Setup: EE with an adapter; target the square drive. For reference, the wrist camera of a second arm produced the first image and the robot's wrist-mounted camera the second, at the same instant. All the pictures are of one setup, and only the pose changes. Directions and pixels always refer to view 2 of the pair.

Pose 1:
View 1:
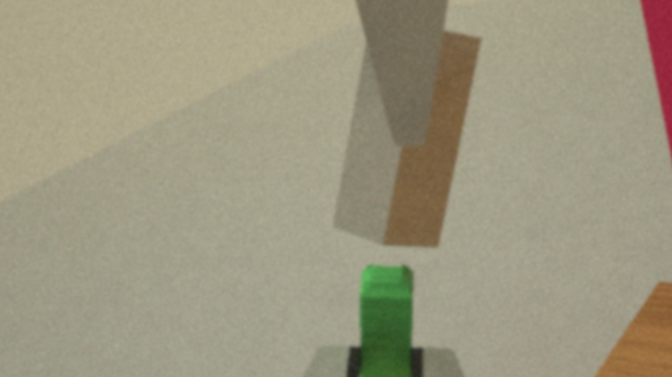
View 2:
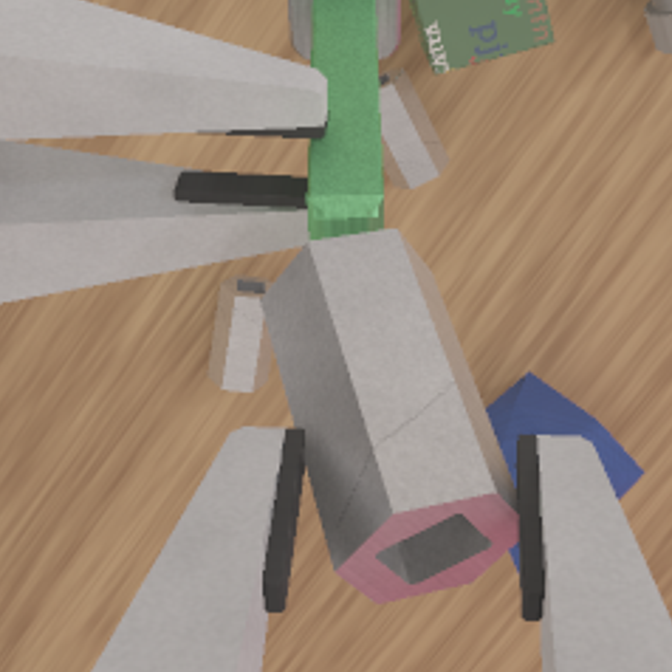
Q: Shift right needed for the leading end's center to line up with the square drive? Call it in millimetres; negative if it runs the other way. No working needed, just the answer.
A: 0.0
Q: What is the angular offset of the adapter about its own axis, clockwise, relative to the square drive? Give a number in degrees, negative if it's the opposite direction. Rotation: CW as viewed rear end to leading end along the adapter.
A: -26
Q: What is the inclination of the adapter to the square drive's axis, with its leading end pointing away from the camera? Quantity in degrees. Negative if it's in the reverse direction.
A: -10
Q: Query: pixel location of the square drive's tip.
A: [346, 235]

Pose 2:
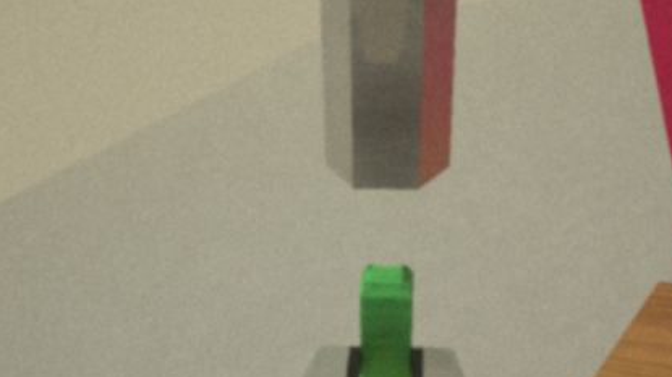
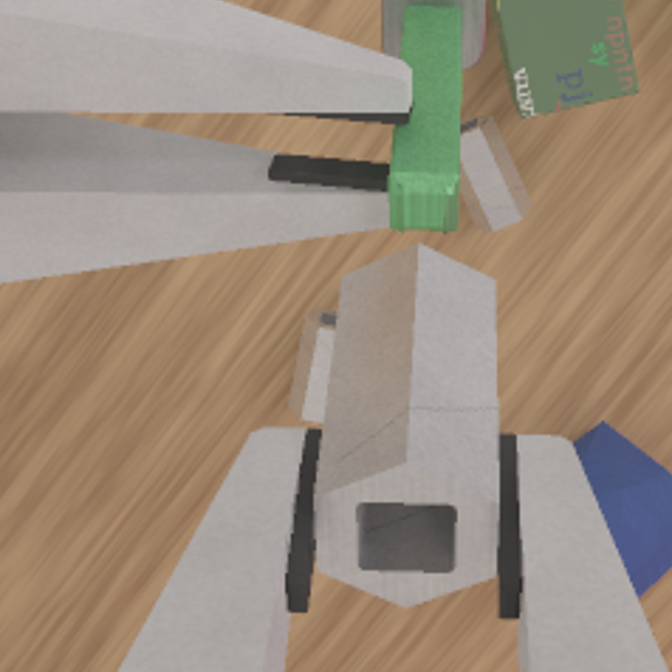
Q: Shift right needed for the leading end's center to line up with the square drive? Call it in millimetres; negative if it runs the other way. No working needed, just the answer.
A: 0.0
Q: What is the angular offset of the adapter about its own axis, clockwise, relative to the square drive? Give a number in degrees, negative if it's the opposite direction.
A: 0
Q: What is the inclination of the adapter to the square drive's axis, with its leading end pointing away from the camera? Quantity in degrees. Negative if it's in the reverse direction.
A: 0
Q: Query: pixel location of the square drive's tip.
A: [423, 210]

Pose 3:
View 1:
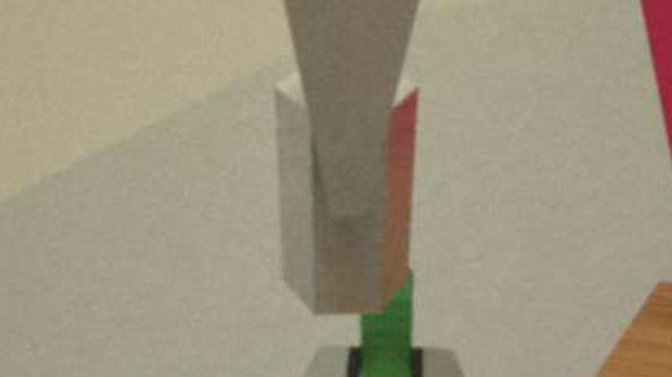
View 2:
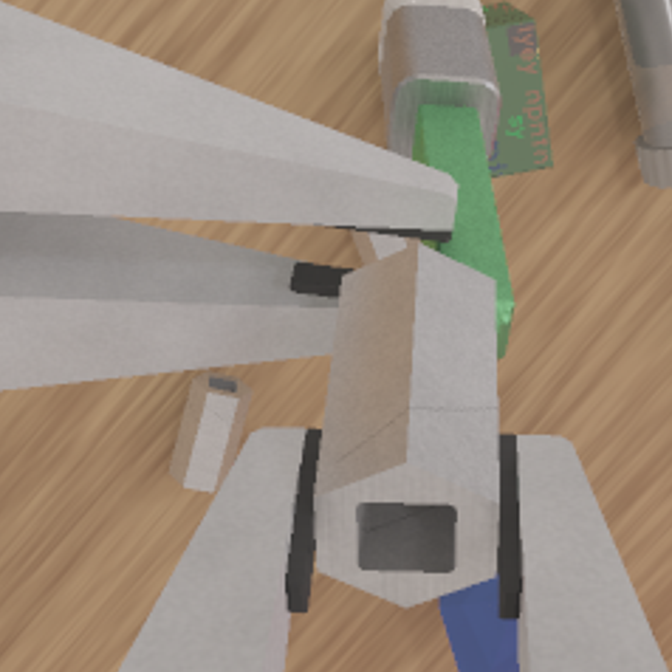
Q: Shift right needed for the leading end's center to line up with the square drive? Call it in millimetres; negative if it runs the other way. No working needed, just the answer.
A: 6.6
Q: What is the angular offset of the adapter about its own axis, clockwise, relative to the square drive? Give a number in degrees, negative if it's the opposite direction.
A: -6
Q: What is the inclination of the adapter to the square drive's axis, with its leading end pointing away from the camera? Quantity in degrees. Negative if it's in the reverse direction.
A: -1
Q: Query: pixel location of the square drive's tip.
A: [475, 338]

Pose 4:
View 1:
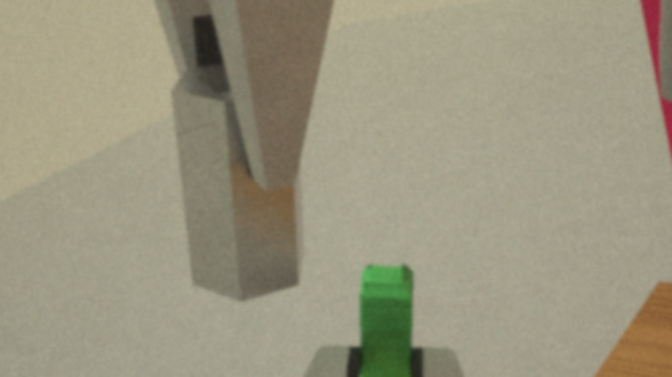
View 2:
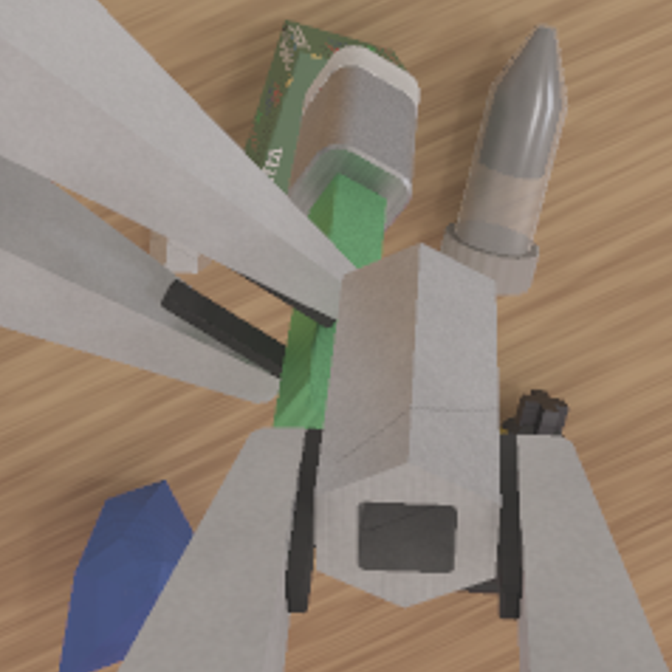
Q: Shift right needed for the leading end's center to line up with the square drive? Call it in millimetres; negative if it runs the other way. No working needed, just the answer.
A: -11.0
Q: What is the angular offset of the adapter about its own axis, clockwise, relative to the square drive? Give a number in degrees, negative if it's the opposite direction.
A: -32
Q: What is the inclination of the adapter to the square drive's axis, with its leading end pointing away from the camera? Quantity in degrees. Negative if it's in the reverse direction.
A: 0
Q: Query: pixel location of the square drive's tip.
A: [318, 431]

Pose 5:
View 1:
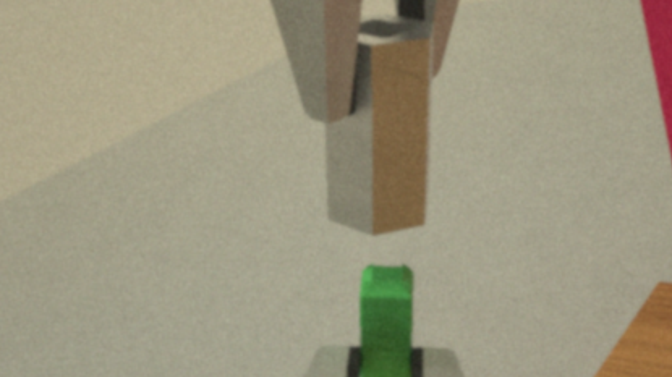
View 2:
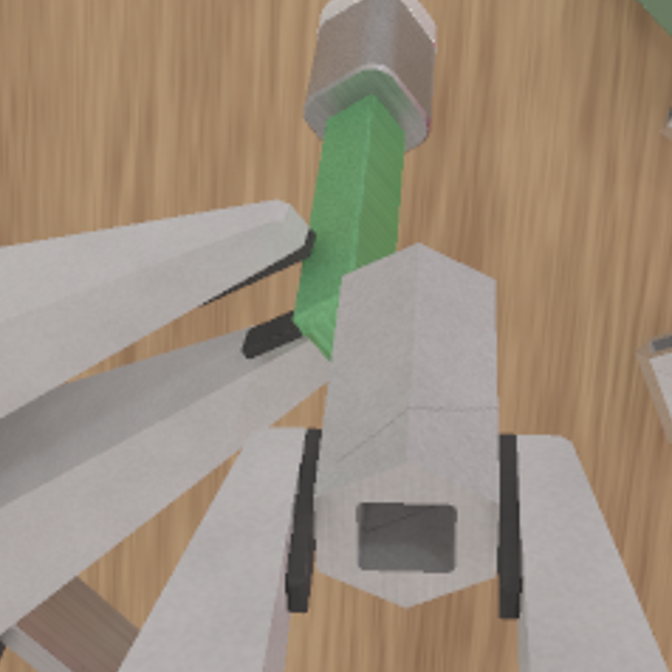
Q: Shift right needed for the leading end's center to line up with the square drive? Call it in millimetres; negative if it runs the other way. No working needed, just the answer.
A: -9.4
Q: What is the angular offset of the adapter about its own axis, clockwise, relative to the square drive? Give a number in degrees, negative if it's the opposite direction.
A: 34
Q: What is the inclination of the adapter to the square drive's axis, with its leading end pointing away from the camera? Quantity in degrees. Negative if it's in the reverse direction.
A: 0
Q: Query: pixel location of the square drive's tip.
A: [340, 337]

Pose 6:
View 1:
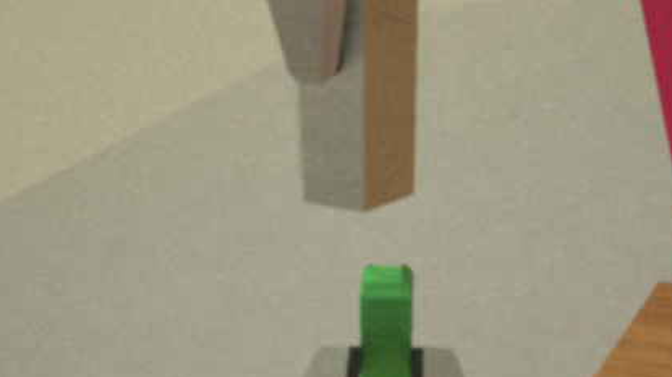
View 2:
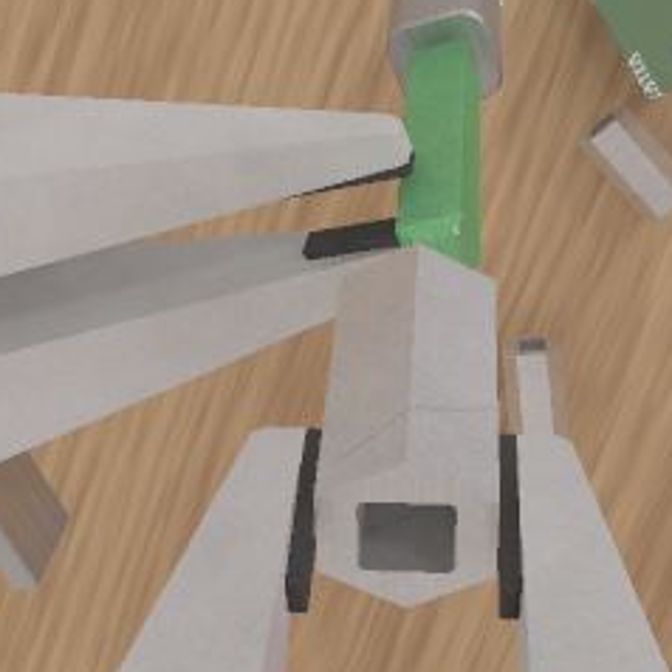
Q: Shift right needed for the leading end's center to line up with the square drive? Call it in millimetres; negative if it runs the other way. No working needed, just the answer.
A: 2.2
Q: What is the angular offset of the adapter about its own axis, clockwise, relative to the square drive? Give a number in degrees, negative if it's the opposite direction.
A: 18
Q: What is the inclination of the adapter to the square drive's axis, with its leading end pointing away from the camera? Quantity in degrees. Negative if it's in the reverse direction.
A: 0
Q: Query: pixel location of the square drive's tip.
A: [438, 256]
